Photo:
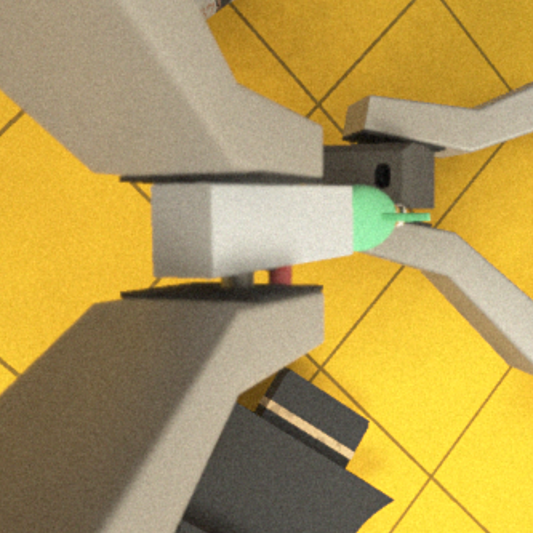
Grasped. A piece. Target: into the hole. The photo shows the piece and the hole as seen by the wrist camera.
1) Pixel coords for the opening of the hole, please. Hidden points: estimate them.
(382, 175)
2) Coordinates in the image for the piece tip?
(399, 215)
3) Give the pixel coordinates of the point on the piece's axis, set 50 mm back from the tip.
(261, 225)
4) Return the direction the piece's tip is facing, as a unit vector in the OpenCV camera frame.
[0.43, -0.03, 0.90]
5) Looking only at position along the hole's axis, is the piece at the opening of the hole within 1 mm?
yes
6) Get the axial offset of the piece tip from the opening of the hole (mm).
0.2 mm
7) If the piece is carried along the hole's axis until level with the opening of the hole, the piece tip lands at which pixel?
(399, 215)
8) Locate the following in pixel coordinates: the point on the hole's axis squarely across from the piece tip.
(382, 175)
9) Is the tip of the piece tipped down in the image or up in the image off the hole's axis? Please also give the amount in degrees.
up, 1.4°
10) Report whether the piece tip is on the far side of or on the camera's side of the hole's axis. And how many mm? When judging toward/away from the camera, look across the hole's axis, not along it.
camera's side, 3.6 mm
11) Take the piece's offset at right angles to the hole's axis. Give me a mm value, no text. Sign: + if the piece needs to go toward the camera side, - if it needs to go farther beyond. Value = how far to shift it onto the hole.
-3.6
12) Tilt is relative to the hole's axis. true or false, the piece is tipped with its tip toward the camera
true
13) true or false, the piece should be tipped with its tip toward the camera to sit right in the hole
false
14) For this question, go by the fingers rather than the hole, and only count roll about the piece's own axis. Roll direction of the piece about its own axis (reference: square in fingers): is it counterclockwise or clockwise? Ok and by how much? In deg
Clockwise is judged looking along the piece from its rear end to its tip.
0.0°
